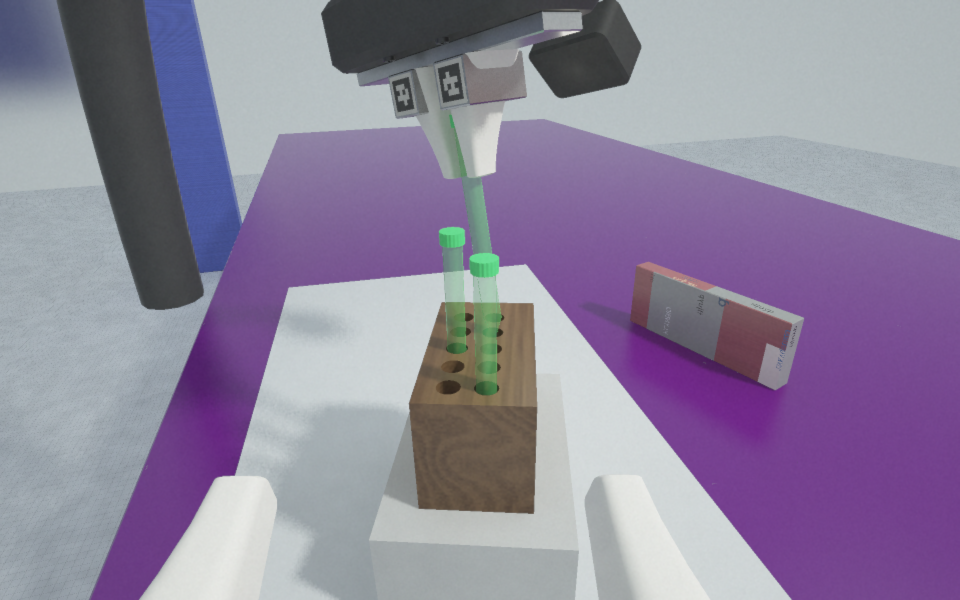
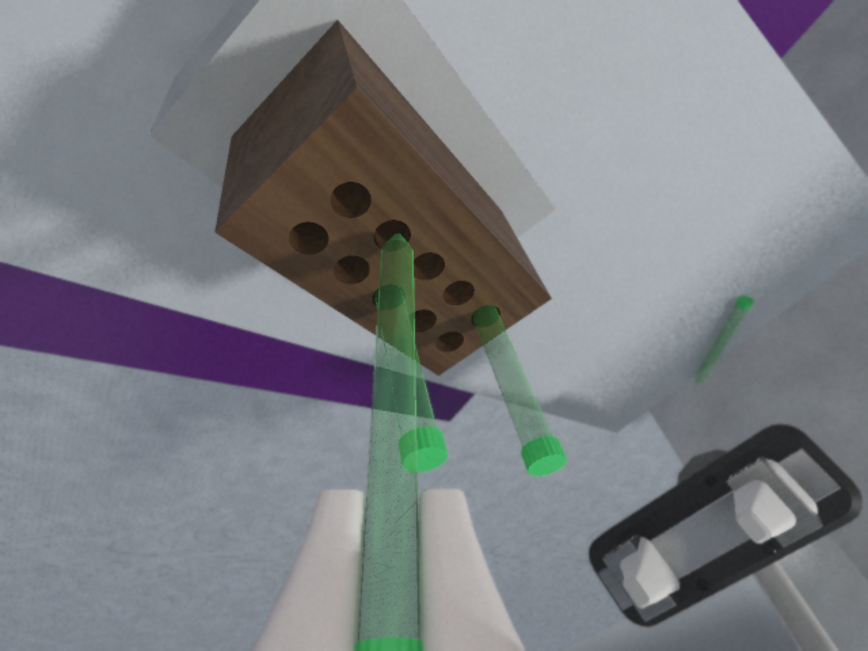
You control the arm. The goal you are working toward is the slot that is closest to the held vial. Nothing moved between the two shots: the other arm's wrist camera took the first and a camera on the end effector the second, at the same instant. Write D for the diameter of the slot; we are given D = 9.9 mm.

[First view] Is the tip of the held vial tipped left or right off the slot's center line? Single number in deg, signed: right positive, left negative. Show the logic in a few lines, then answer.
Tip at x=494, y=332
50 mm back along its center line: x=478, y=227
If it were straight, that would be at x=493, y=229
The difference has a component of 15.2 px left
At about 2.33 px/mm, that's 15.2 / 2.33 = 6.5 mm
Its tail end leans asin(6.5 / 50) = 7° that way, so its tip points right
=> 7

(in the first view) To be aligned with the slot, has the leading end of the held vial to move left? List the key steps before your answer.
Tip at x=494, y=332, slot at x=492, y=332
Gap along the axis ≈ 0.3 mm
Pushed straight in, it lands at x=494, y=333
Its miss has a component of 2.1 px right
Scale that way ≈ 2.15 px/mm
Offset = 2.1 / 2.15 = 1.0 mm
=> yes

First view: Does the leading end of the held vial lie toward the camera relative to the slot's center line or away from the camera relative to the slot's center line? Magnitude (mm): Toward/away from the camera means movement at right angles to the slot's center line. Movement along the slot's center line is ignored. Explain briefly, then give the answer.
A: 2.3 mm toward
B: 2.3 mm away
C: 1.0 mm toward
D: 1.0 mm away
The first view: tip at x=494, y=332, slot at x=492, y=332
The second view: tip at x=397, y=236, slot at x=392, y=236
Let g be the gap along the axis, d the offset away from the first view's camera, and s the offset to the right in the first view
s ≈ 1.0 mm
In the first view it looks -0.2 mm out along the axis: 0.88 g + 0.48 d = -0.2
In the second view it looks 0.4 mm out along the axis: 0.58 g - 0.68 d - 0.45 s = 0.4
Solving: g = 0.3 mm, d = -1.0 mm
=> C

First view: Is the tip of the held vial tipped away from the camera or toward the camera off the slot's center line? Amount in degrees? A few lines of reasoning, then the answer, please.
Tip at x=494, y=332
50 mm back along its center line: x=478, y=227
If it were straight, that would be at x=493, y=229
The difference has a component of 4.0 px away from the camera
At about 0.71 px/mm, that's 4.0 / 0.71 = 5.6 mm
Its tail end leans asin(5.6 / 50) = 6° that way, so its tip points toward the camera
=> toward, 6°
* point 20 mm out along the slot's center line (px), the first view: x=492, y=293
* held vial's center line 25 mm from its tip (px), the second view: x=396, y=300
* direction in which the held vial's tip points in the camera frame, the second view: [-0.04, -0.72, 0.70]
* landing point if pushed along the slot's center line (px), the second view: x=397, y=235
